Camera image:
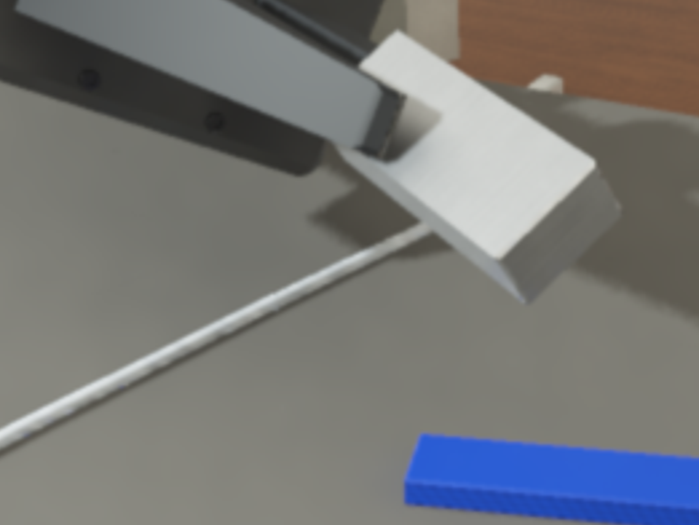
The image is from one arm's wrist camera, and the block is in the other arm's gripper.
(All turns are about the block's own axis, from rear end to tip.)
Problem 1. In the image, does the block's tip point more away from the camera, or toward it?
toward
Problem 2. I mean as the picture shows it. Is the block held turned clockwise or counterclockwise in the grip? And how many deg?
clockwise, 27°
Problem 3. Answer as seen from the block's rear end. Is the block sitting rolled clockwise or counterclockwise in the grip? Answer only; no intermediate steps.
counterclockwise
